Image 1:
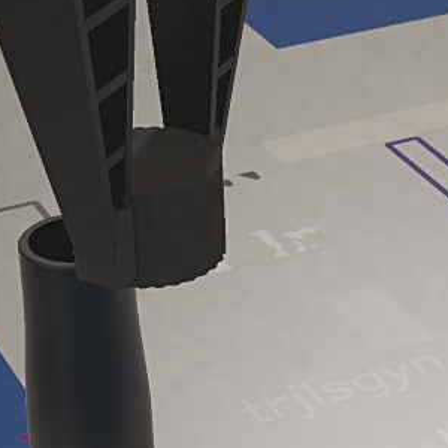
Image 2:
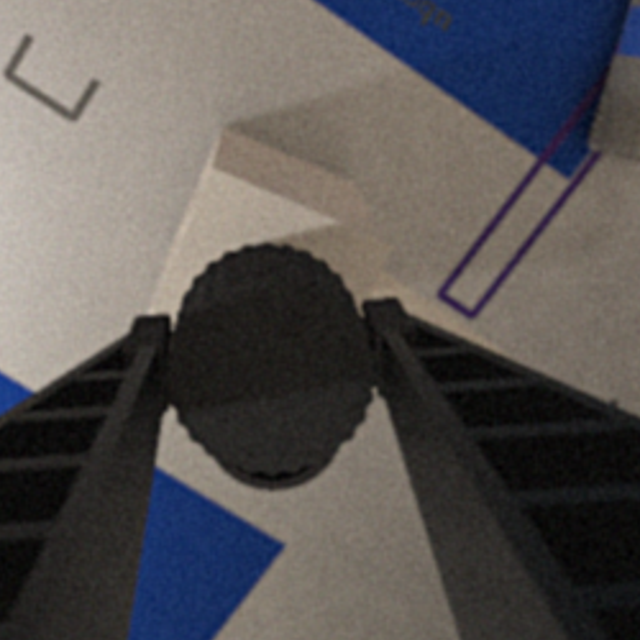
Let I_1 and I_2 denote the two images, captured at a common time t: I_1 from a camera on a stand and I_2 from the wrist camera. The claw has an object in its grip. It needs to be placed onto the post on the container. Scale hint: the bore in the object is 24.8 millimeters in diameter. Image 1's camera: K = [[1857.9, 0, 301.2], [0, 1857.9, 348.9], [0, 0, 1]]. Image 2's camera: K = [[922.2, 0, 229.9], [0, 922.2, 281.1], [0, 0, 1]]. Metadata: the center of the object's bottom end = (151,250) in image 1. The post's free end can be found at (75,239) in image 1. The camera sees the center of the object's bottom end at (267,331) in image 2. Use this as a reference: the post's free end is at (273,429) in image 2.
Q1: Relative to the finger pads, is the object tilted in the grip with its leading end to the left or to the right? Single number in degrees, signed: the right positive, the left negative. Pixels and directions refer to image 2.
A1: 0
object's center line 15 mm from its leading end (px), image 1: (147,185)
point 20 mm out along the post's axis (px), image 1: (67,152)
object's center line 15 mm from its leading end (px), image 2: (270,364)
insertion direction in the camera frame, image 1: [0.01, 0.84, 0.54]
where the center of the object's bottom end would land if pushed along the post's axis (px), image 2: (267,328)
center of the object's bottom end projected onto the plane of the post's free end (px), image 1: (152,257)
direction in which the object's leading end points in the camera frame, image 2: [0.01, -0.27, 0.96]
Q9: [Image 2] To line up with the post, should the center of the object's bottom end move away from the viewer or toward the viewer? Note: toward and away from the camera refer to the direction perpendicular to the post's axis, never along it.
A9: away
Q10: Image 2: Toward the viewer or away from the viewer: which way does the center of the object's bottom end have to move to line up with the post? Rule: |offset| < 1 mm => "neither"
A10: away
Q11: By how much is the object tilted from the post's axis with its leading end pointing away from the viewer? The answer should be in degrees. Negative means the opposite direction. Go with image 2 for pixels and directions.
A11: -1
